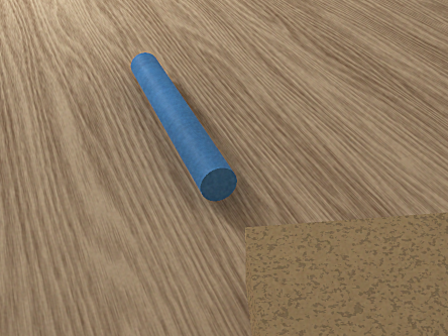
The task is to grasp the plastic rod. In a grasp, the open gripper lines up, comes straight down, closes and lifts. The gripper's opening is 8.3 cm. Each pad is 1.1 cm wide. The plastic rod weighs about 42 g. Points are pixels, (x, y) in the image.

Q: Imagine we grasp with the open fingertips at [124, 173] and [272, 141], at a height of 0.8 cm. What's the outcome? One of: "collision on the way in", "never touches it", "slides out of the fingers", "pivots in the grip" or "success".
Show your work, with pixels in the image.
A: Way in: clear.
The fingers overlap it by 1.2 cm from their tips.
Width at the pads: 1.9 cm
Once gripped, the pads press on it head-on.
Weight: about 42 g
Center of mass: [175, 114], 5.0 cm horizontally from the middle of where it's gripped
The pads can hold that.
Answer: success
